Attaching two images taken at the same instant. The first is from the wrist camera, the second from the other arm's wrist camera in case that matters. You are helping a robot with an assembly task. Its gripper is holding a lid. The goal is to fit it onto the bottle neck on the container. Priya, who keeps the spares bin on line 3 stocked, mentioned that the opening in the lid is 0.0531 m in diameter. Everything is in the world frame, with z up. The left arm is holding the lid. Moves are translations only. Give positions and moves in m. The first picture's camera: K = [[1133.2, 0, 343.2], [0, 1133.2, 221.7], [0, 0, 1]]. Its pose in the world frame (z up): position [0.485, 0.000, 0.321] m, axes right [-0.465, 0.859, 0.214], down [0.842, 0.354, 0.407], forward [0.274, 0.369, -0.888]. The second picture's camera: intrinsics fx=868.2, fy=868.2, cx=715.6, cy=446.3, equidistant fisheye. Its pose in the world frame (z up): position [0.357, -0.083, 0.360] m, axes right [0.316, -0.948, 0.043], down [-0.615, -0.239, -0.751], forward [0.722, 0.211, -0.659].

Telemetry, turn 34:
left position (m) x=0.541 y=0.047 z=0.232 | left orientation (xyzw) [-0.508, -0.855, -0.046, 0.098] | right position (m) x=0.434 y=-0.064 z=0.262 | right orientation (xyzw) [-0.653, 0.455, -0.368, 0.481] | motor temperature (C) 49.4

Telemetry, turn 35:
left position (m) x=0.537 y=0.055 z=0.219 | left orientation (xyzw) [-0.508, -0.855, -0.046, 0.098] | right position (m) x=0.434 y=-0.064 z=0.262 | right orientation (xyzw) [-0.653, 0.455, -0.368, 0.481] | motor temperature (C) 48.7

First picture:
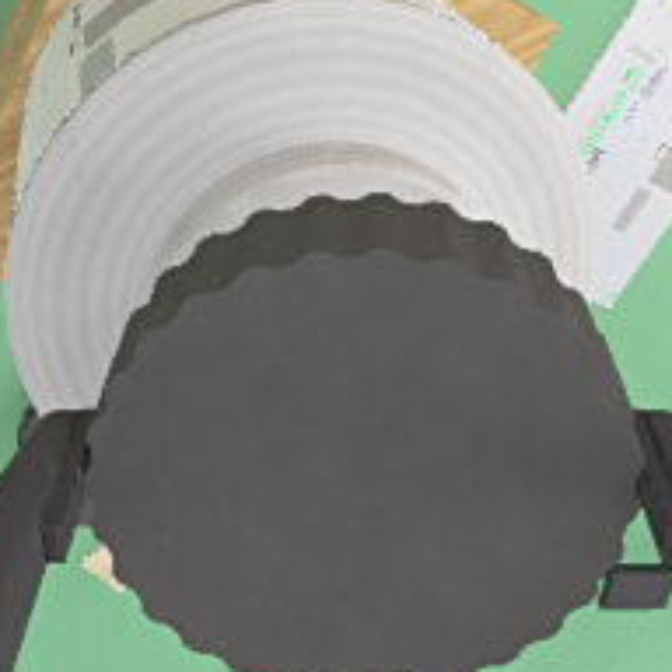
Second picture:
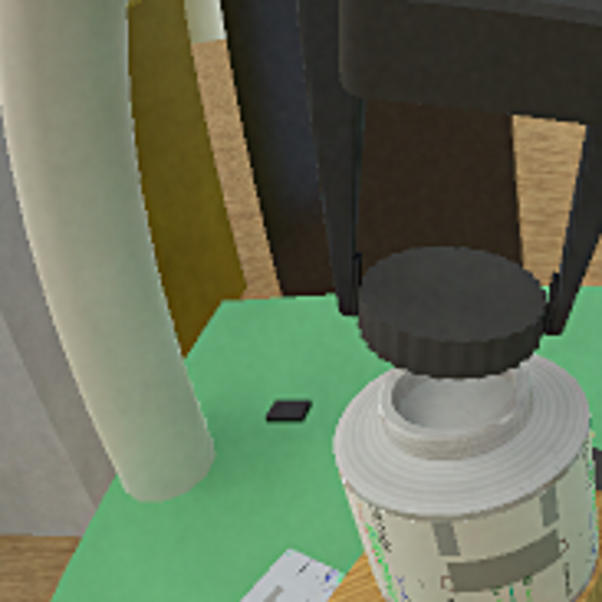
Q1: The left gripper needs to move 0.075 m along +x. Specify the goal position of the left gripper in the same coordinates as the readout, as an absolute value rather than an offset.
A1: x=0.612 y=0.055 z=0.219
